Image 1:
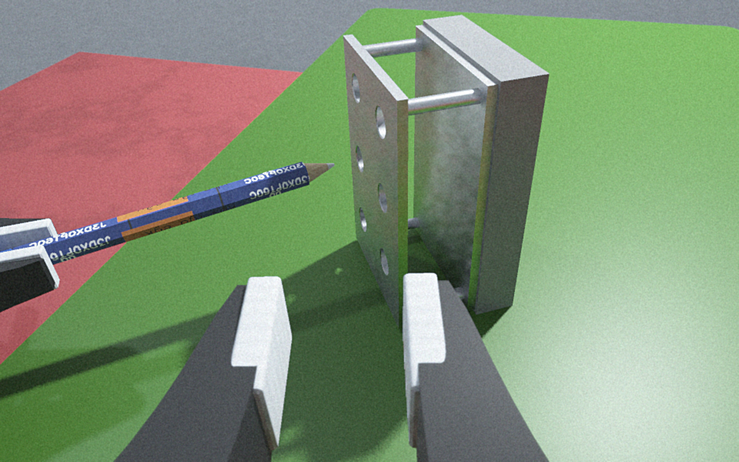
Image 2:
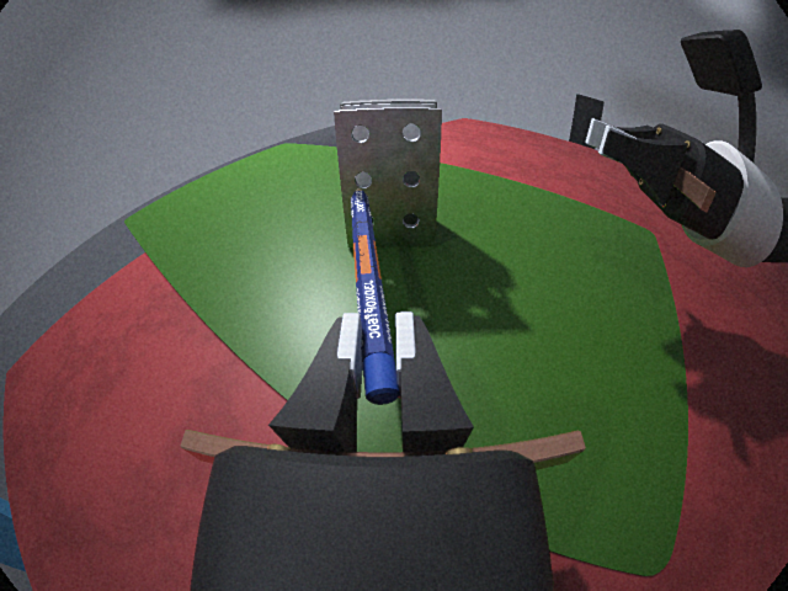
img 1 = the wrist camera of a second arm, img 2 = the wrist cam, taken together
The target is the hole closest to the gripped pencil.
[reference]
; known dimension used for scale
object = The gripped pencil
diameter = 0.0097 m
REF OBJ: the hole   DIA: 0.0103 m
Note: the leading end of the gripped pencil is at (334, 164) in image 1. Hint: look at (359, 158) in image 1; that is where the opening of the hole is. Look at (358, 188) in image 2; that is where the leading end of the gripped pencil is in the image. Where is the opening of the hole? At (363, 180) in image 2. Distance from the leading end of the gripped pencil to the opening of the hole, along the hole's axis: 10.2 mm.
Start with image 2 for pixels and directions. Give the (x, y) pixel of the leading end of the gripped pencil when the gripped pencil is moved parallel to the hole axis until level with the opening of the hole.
(360, 182)
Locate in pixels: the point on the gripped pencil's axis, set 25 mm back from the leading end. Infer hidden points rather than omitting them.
(360, 207)
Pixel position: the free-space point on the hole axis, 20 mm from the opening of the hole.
(360, 192)
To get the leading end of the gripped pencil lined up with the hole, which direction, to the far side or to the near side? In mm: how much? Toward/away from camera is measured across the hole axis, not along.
Near side, 2.2 mm
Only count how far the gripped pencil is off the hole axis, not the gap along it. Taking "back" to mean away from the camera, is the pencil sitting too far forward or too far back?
too far back
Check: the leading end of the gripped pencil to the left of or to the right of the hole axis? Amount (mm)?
Left, 1.5 mm
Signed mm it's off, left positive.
1.5 mm
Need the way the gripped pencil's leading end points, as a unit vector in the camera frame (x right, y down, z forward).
[-0.14, -0.69, 0.71]
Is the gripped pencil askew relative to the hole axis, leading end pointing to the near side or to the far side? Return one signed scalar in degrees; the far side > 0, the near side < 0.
-0.5
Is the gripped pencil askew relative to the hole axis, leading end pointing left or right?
Left
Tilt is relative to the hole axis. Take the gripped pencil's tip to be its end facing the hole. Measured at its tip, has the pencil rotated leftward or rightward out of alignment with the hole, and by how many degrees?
Leftward, 8.2°
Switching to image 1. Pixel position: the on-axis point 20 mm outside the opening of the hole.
(311, 167)
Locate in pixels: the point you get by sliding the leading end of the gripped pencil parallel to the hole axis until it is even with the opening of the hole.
(358, 160)
